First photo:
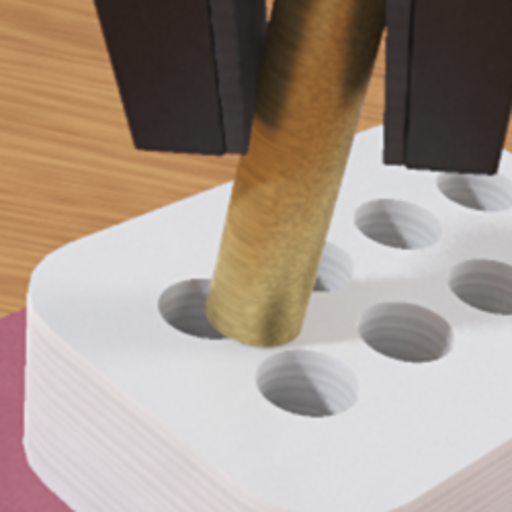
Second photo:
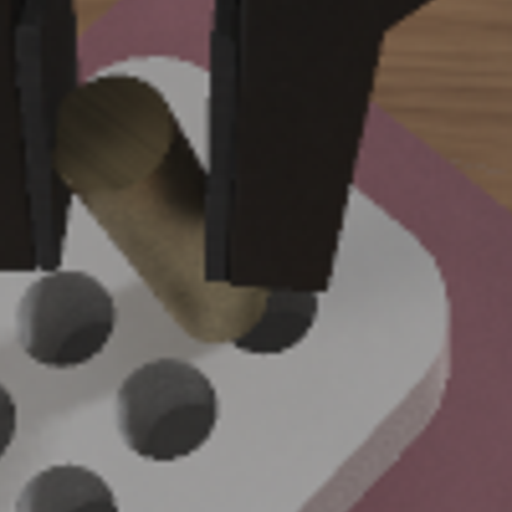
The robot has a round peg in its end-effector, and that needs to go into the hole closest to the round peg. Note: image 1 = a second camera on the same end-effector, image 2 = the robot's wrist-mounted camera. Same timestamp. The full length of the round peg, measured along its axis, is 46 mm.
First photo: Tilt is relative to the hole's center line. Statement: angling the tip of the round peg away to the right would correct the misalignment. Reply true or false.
true

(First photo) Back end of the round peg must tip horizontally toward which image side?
Left

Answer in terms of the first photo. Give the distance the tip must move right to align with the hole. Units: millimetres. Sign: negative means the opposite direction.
-5

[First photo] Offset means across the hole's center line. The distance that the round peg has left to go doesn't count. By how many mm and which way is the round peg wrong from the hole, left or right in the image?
5 mm right
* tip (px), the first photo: (254, 315)
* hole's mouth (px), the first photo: (208, 308)
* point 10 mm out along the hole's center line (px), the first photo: (217, 236)
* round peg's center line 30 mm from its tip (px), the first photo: (311, 86)
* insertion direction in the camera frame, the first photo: [-0.17, 0.76, 0.63]
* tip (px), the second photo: (218, 295)
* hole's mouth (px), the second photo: (265, 304)
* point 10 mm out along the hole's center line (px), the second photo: (255, 275)
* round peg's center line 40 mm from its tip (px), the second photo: (126, 157)
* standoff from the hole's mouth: 1 mm
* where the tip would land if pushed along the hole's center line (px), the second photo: (219, 297)
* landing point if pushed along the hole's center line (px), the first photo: (253, 319)

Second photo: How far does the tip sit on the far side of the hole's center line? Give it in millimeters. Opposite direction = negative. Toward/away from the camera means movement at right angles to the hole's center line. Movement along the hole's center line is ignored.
3

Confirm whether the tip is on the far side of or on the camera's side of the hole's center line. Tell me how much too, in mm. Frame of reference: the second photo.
far side, 3 mm
